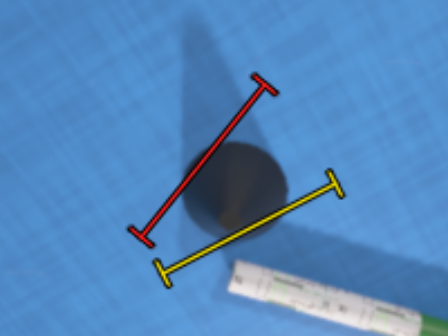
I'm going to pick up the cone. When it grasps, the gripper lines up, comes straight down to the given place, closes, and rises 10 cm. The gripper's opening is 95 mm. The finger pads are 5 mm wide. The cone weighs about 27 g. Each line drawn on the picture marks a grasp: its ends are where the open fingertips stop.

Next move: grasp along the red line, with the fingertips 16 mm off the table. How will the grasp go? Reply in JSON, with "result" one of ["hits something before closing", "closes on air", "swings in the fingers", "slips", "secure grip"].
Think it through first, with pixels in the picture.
Open fingertips: [141, 237] and [264, 84]
Way in: clear.
Between the pads: nothing. They close 5 mm to the side of it.
Answer: {"result": "closes on air"}
